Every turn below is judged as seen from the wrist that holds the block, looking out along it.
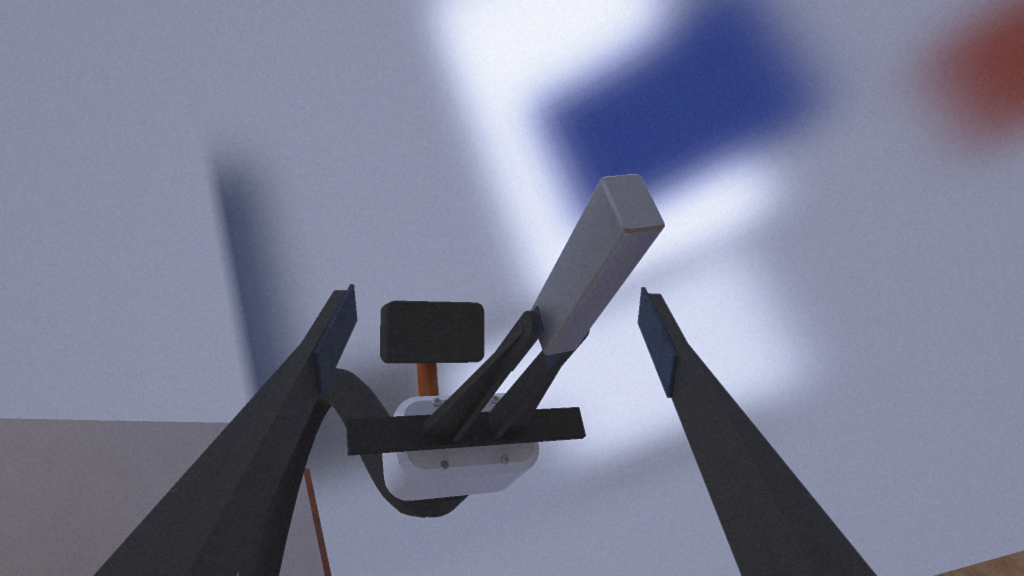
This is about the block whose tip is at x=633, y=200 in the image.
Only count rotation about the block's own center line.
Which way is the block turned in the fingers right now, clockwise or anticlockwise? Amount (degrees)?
Clockwise, 7.6 deg
